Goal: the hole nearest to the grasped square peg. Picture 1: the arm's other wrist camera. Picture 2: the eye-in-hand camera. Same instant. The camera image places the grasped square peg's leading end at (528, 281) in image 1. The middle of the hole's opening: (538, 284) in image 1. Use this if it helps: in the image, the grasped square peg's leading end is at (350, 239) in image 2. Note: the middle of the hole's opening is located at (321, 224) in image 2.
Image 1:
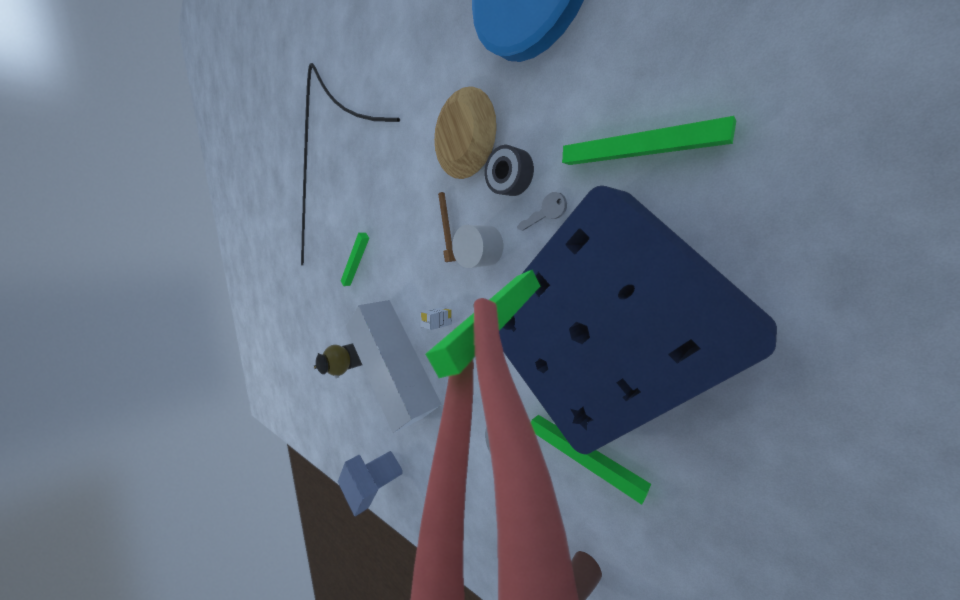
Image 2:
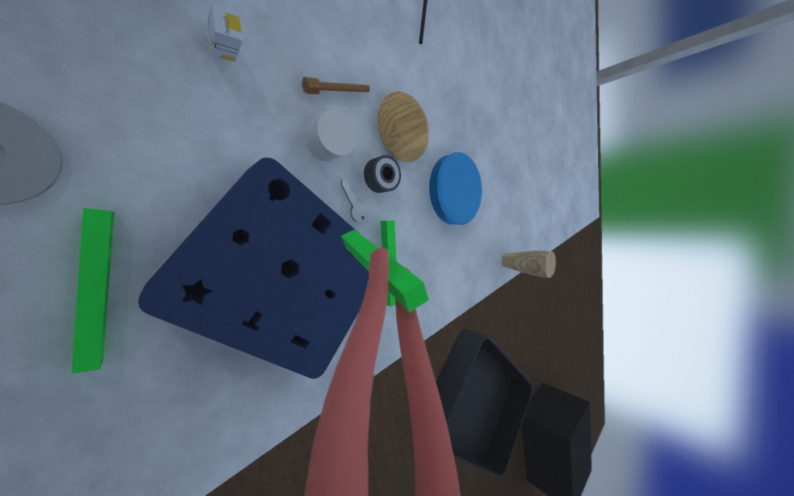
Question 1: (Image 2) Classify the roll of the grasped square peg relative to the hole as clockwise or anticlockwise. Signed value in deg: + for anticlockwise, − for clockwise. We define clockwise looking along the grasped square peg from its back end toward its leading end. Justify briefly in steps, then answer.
Across its leading end, its midline runs from (343, 242) to (357, 236)
Matched to the hole, that would run from (345, 244) to (355, 233)
So it's rolled about 25° clockwise
Answer: -25
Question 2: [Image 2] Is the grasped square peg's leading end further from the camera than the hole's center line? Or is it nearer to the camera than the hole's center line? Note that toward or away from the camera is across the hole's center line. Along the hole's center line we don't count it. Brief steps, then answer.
Image 2: leading end at (350, 239), hole at (321, 224)
Image 1: leading end at (528, 281), hole at (538, 284)
Let g be the gap along the axis, d the offset away from image 2's camera, and s the offset downward in image 2
s ≈ 11.0 mm
In image 2 it looks 18.9 mm out along the axis: 0.41 g + 0.91 d - 0.06 s = 18.9
In image 1 it looks 5.2 mm out along the axis: 0.54 g - 0.3 d - 0.79 s = 5.2
Solving: g = 30.1 mm, d = 7.9 mm
Answer: Further
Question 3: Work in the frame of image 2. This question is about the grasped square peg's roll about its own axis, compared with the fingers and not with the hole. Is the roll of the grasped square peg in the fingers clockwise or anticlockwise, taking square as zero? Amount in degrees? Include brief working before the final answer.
Across its leading end, its midline runs from (343, 242) to (357, 236)
Square in the fingers, that would run from (345, 244) to (355, 233)
So it's rolled about 25° clockwise
Answer: Clockwise, 25°
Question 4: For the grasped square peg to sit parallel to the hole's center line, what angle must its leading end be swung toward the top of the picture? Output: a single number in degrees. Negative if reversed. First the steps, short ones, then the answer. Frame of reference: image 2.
Leading end at (350, 239)
50 mm back along its center line: (378, 264)
If it were straight, that would be at (395, 241)
The difference has a component of 22.1 px toward the bottom of the picture
At about 1.78 px/mm, that's 22.1 / 1.78 = 12.4 mm
Its back end leans asin(12.4 / 50) = 14° that way, so its leading end points toward the top of the picture
Answer: -14
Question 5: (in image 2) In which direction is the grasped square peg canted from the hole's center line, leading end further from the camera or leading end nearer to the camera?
Further
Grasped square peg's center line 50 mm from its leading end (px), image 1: (490, 317)
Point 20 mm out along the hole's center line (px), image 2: (333, 223)
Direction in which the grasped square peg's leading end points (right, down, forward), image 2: [-0.45, -0.31, 0.84]
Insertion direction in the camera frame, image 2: [-0.63, -0.06, 0.77]
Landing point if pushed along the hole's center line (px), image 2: (331, 238)
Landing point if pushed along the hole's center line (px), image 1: (554, 276)
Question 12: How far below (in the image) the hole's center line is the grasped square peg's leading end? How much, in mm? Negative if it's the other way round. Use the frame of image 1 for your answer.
-3.5
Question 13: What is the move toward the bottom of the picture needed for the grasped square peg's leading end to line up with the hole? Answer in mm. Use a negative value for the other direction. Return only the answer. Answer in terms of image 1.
3.5
